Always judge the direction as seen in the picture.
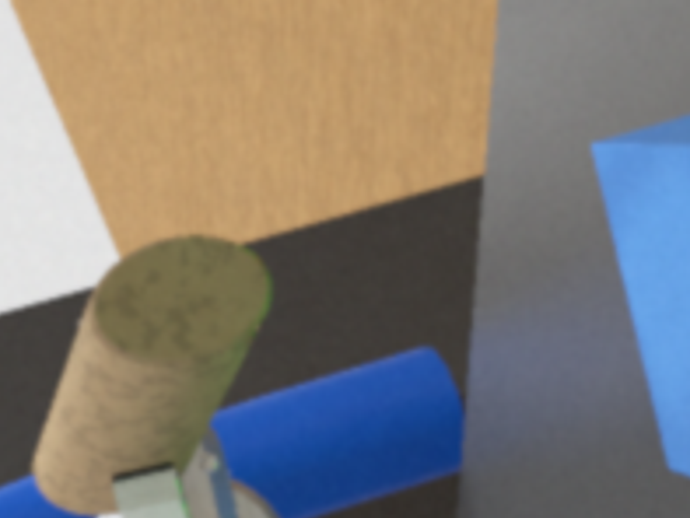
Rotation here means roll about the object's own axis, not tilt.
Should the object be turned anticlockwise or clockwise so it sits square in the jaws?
clockwise

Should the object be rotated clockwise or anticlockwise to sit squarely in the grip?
clockwise
